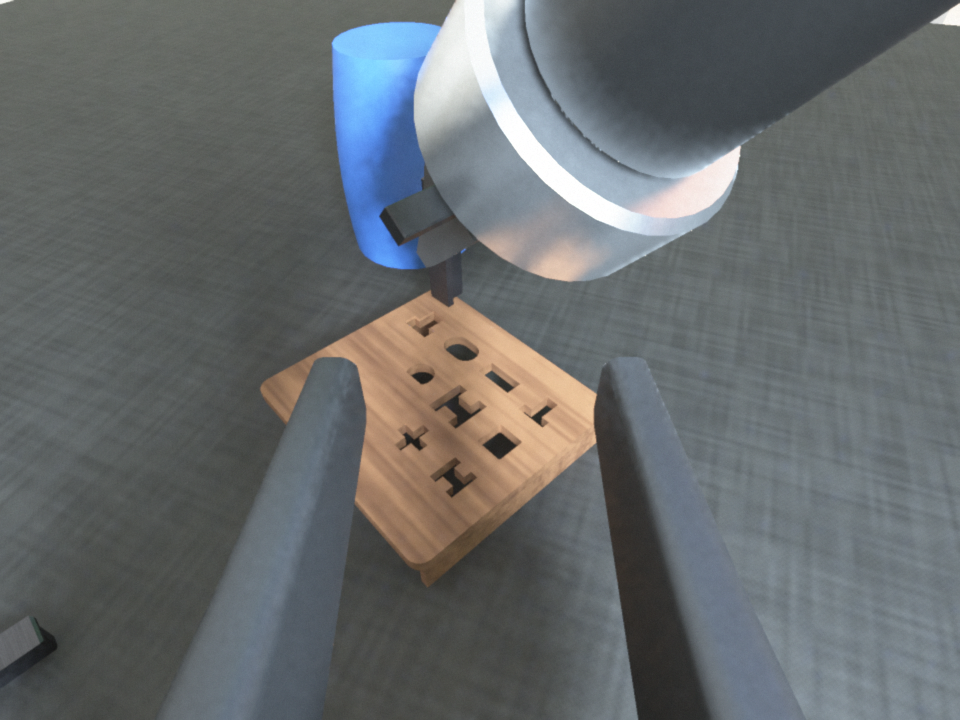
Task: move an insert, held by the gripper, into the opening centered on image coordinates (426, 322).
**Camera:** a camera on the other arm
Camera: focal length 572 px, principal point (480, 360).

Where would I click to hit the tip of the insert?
(449, 297)
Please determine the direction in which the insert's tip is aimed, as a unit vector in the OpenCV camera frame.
[0.01, 0.71, 0.70]
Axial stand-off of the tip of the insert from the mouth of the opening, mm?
6.4 mm
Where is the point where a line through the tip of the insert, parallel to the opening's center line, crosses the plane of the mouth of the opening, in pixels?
(450, 309)
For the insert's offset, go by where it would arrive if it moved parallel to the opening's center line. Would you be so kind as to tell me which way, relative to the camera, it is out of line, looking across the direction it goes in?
Away from the camera
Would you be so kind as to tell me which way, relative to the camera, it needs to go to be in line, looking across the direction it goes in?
Toward the camera
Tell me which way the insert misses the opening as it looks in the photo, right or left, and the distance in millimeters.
Right, 10.4 millimeters
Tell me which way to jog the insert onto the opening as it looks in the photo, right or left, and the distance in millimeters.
Left, 10.4 millimeters
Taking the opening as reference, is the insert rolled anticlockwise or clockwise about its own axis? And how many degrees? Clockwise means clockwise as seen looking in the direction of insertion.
2° anticlockwise
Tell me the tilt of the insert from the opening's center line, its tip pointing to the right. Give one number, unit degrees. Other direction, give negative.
0
